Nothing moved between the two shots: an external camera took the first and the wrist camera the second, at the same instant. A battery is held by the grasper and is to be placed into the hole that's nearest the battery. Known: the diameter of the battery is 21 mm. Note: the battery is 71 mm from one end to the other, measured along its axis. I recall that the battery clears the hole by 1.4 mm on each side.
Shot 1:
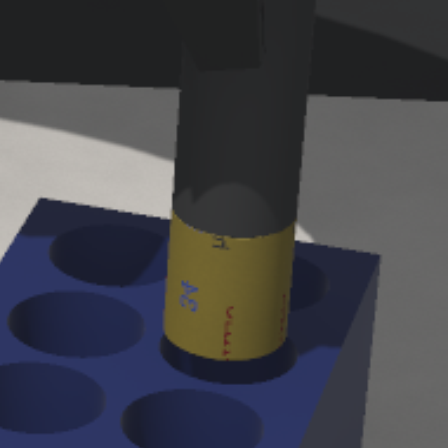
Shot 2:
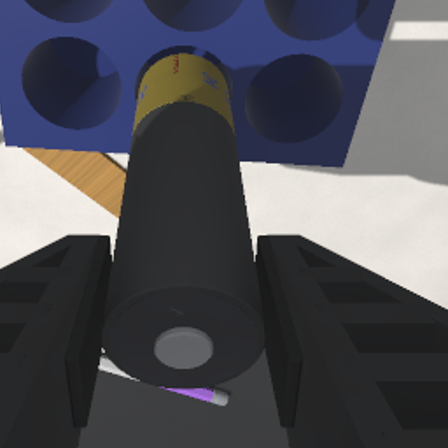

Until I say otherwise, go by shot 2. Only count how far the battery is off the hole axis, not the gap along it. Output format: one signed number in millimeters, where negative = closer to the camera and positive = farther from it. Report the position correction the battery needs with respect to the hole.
0.9
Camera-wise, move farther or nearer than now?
Farther
